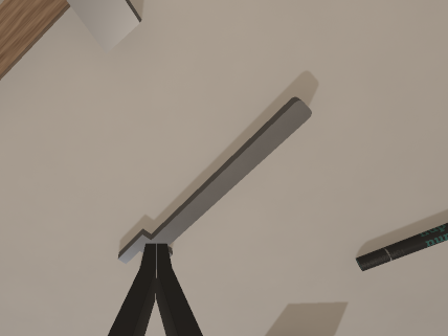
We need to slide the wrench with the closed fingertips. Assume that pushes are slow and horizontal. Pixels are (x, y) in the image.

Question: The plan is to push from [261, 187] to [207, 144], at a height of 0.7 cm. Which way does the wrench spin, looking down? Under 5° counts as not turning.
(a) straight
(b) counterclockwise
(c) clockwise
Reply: b
